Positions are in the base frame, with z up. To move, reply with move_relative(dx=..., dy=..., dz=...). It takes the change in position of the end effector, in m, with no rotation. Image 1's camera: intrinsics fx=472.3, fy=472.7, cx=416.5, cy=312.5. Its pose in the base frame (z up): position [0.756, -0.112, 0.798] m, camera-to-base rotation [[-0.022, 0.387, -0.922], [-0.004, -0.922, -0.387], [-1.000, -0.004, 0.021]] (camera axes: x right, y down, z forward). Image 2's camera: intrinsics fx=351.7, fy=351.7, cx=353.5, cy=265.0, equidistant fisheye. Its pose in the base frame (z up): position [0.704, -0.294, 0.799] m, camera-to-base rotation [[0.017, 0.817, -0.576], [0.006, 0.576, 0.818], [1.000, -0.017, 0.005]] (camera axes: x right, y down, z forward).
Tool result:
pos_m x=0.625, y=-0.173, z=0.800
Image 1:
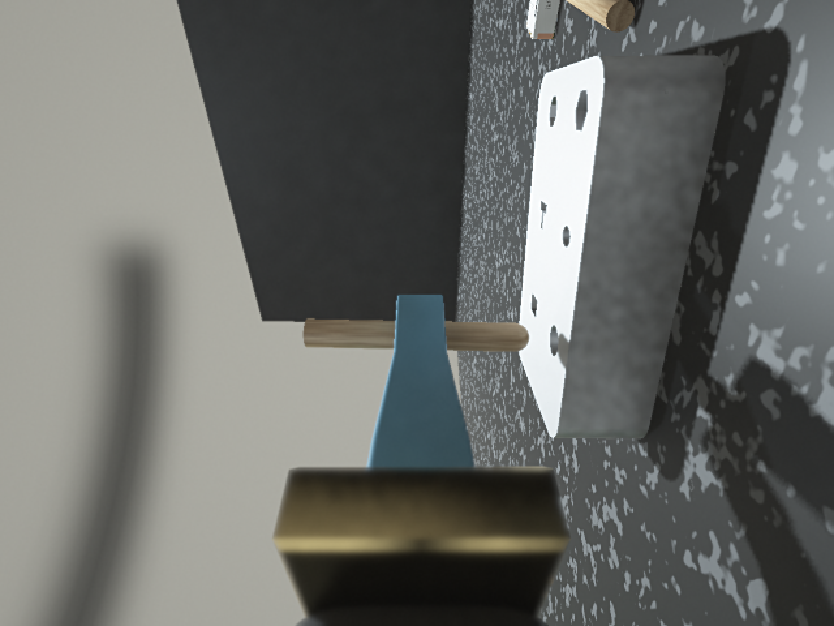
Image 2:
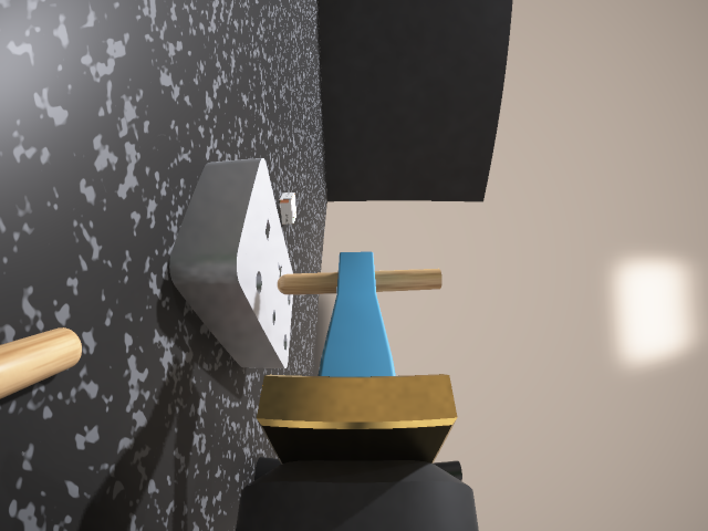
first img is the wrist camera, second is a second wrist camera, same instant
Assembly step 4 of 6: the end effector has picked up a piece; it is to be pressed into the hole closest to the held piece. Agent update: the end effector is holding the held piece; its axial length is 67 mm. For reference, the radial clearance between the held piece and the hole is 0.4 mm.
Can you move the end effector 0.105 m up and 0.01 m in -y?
move_relative(dx=0.000, dy=-0.010, dz=0.105)
